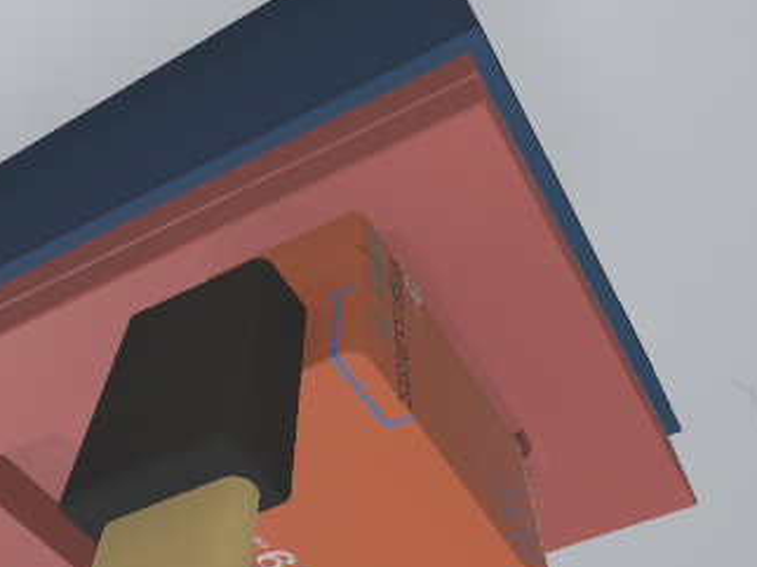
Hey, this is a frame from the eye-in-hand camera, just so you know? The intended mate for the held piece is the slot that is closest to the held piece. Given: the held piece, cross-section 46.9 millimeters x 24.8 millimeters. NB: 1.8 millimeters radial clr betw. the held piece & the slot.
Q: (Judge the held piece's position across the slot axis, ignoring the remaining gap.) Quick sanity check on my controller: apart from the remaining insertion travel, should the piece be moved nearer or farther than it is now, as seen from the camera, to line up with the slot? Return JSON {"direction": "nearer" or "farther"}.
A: {"direction": "farther"}
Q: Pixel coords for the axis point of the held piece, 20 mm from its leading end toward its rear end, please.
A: x=366, y=520
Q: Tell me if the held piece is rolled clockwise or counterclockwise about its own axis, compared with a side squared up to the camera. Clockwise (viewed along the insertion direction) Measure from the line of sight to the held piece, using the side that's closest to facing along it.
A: Counterclockwise
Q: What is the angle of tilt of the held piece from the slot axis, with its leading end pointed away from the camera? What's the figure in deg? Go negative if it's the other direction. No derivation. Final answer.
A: 0
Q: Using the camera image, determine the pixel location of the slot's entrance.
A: x=385, y=395
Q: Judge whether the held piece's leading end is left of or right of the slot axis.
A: Left
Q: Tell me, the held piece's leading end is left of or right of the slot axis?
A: Left
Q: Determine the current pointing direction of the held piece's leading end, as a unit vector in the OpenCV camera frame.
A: [0.00, -0.46, 0.89]
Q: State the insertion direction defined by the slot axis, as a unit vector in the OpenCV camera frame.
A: [0.00, -0.46, 0.89]
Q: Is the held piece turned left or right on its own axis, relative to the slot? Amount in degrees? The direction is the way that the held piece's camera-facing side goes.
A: 0 deg
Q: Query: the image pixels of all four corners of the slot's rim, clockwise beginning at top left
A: x=206, y=316, x=391, y=233, x=542, y=466, x=381, y=522
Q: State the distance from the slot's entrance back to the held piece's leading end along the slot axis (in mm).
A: 7 mm
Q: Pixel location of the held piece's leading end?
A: x=364, y=376
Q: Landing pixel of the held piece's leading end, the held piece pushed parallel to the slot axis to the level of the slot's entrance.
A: x=364, y=335
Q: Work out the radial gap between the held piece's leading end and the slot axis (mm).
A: 12 mm
